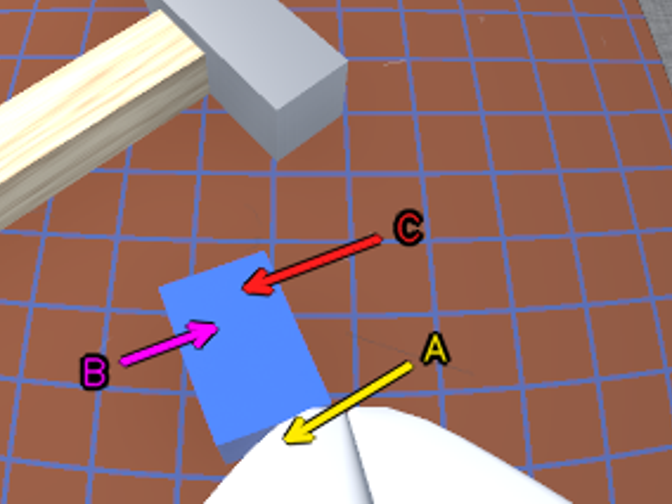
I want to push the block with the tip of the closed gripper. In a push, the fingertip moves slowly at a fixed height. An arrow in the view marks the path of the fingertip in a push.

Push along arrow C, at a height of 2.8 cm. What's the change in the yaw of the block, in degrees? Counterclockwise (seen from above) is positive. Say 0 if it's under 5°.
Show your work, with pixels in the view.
The push goes from (377, 239) to (248, 288).
In the view, it goes mostly left.
The center of mass is at (244, 363). Projected to the push's height, it's at (243, 353).
The push's line passes above the center of mass.
Pushing left, above the center of mass, turns it counterclockwise.
Answer: 40
